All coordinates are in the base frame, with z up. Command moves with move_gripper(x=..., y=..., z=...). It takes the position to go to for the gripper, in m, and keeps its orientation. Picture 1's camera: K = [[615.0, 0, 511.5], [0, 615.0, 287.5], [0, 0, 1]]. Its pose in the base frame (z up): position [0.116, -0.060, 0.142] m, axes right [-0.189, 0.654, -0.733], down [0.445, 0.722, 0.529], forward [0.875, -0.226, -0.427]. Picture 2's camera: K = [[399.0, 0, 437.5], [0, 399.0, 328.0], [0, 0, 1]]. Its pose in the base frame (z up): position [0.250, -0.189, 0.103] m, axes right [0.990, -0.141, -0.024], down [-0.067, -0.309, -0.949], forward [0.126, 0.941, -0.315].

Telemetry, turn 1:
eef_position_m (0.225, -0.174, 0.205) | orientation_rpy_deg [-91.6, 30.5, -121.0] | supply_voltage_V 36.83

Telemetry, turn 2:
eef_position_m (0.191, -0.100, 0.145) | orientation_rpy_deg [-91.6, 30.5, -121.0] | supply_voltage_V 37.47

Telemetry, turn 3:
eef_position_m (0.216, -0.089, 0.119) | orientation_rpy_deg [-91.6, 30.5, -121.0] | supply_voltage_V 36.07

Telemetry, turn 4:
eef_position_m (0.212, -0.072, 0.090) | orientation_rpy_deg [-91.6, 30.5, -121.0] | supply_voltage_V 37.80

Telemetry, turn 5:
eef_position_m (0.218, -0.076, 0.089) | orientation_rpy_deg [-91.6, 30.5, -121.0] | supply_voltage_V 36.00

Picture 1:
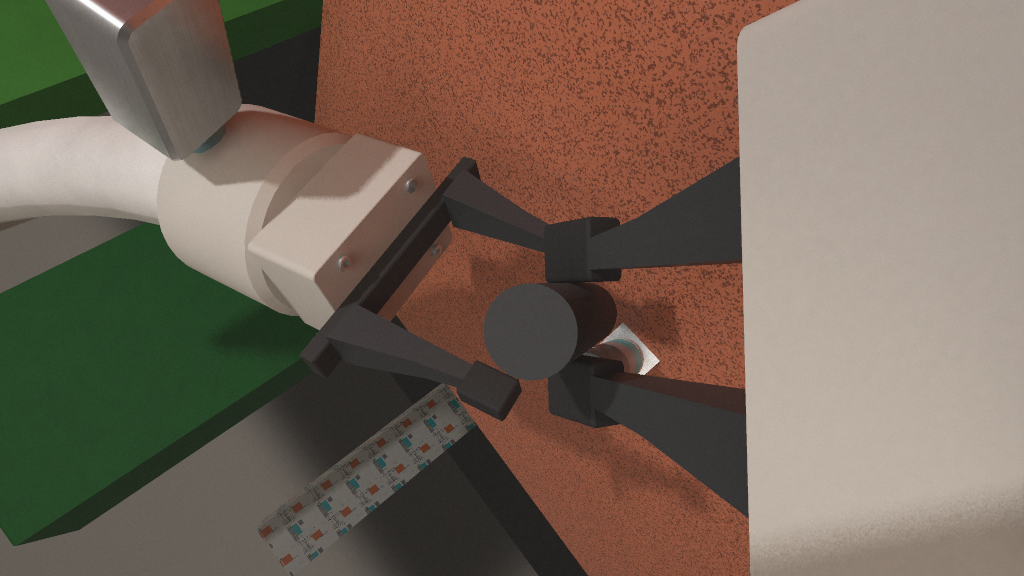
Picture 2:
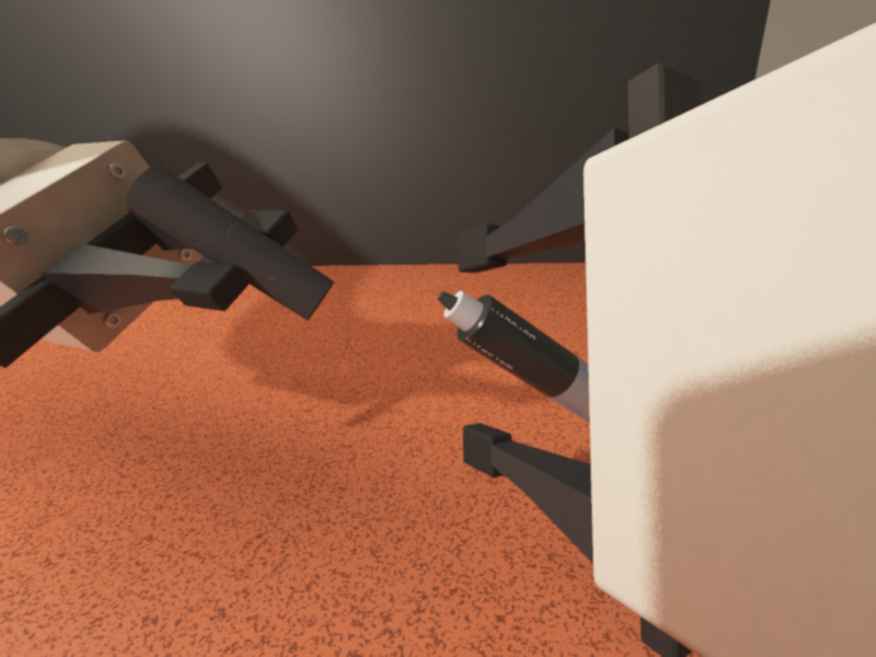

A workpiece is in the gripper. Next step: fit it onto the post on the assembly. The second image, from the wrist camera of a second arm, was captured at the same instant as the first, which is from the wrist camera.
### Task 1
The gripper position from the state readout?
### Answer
(0.218, -0.076, 0.089)

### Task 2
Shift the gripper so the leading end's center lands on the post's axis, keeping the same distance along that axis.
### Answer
move_gripper(x=0.229, y=-0.067, z=0.104)
